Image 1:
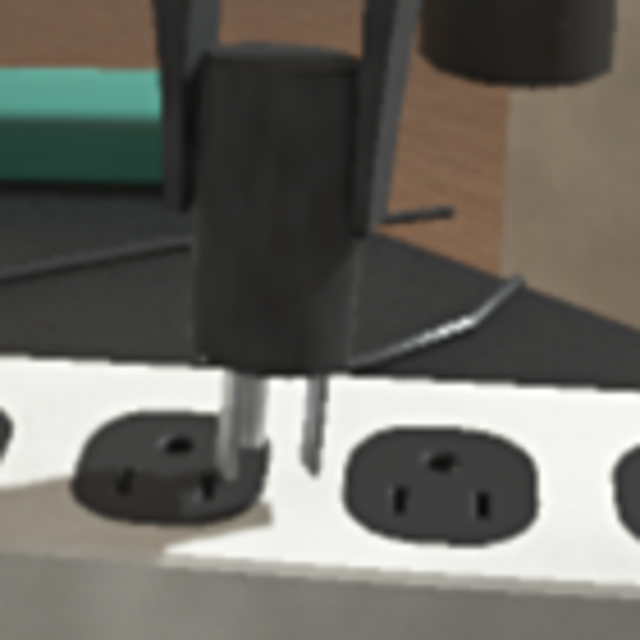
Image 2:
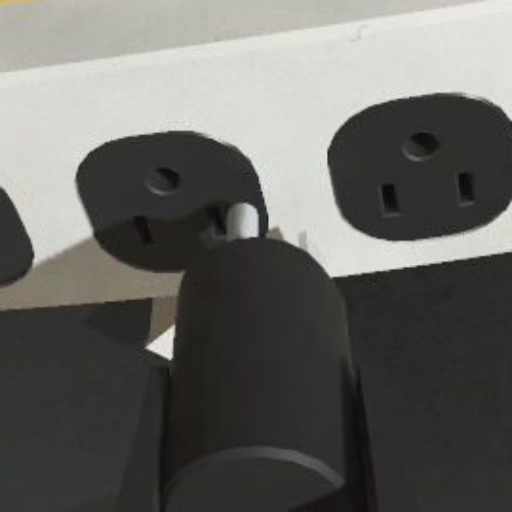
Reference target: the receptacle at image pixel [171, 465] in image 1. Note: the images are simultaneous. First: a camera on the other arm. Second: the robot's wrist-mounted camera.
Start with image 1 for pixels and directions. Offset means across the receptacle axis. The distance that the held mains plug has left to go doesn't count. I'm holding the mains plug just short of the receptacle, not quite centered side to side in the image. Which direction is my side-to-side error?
Rightward.

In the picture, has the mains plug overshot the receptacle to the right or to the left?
It has overshot to the right.

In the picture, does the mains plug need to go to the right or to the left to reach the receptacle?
It needs to go to the left.

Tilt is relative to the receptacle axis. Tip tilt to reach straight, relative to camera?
10.4° away from the camera.

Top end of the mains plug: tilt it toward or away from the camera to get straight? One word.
toward

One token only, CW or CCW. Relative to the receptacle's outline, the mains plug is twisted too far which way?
CCW

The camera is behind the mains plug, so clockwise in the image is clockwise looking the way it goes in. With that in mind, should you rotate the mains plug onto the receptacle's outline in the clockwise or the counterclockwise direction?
Rotate it in the clockwise direction.

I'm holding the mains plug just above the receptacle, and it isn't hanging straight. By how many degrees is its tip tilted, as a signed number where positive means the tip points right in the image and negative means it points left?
-4.3°

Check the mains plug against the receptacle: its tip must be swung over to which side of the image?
Right

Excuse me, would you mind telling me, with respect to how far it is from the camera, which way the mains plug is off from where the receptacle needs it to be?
Too near the camera

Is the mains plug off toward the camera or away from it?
toward
